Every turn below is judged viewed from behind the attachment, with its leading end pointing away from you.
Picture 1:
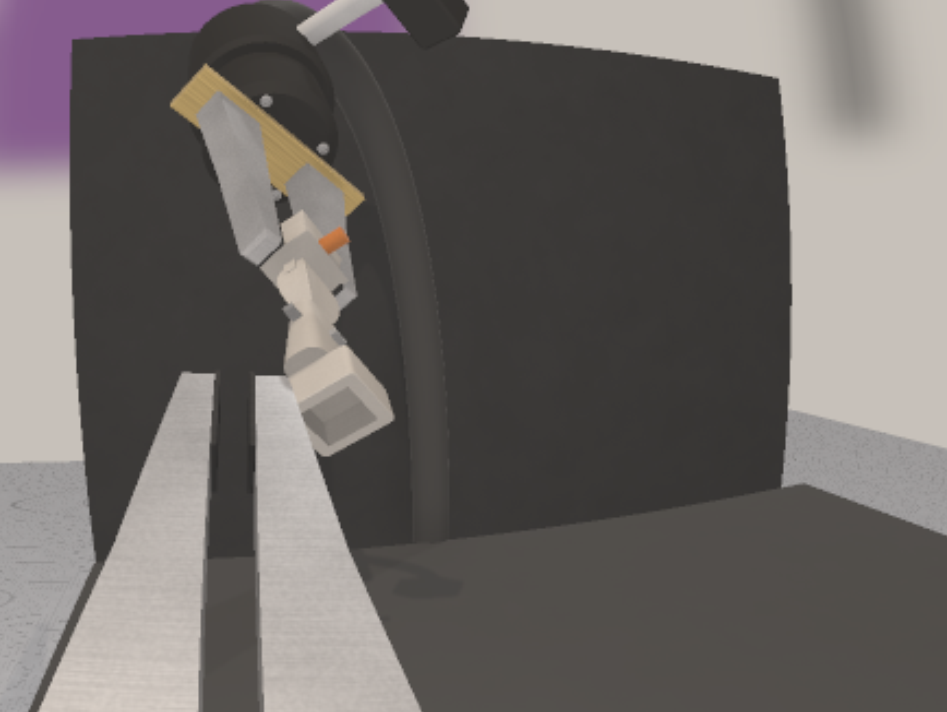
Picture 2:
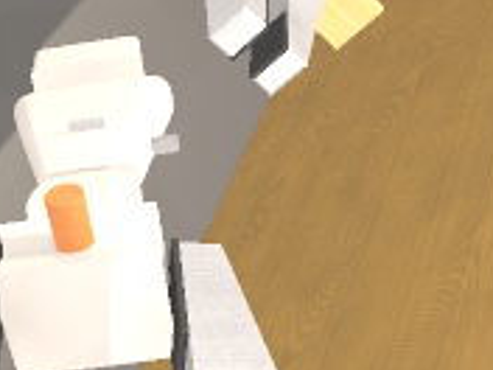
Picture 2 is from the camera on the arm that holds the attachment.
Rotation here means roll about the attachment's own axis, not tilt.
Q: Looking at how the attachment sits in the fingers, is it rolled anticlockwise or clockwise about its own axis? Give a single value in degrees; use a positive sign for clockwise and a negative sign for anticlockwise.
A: -12

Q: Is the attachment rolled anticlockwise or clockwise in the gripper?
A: Anticlockwise
